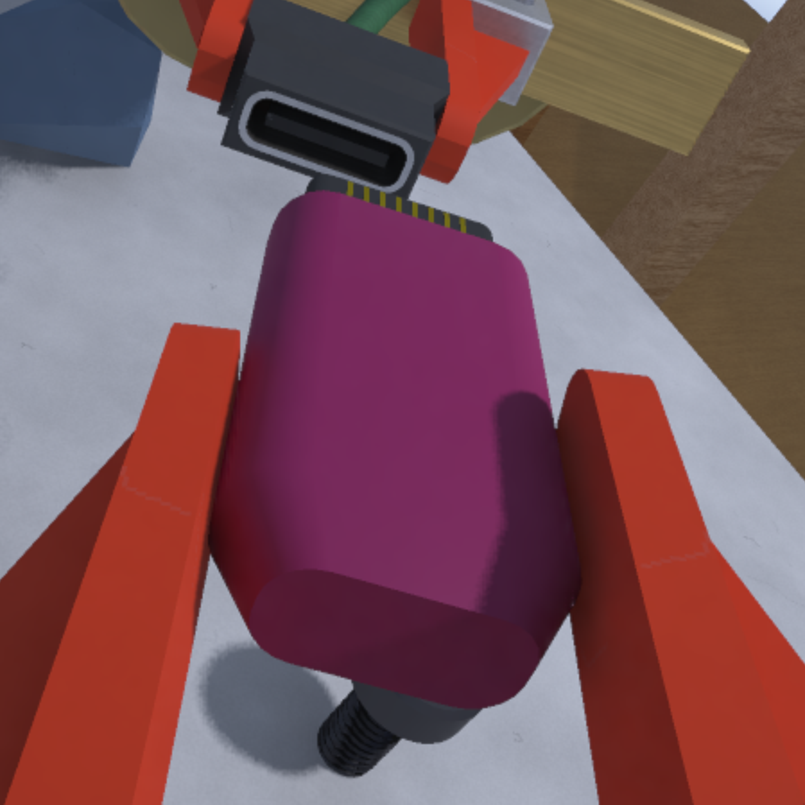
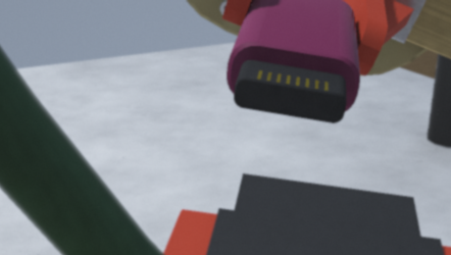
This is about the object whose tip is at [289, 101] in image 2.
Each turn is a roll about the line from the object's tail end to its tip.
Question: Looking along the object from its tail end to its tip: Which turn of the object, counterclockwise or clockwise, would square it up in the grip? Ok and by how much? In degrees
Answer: 12 degrees counterclockwise
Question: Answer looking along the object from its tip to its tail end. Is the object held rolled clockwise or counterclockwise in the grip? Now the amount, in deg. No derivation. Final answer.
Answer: 12 degrees counterclockwise
